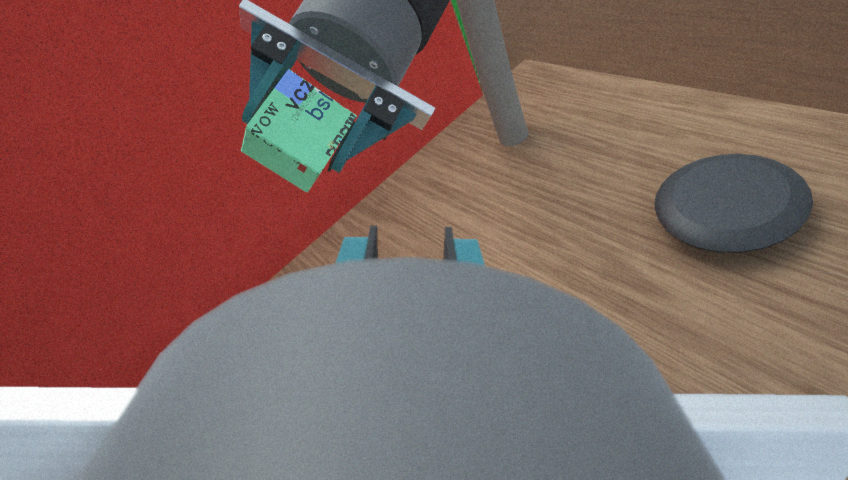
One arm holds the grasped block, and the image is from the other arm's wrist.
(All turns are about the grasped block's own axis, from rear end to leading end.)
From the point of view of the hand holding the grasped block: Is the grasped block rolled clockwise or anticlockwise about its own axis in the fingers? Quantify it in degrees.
anticlockwise, 6°
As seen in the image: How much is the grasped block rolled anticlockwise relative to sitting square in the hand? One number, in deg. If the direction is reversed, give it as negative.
-6
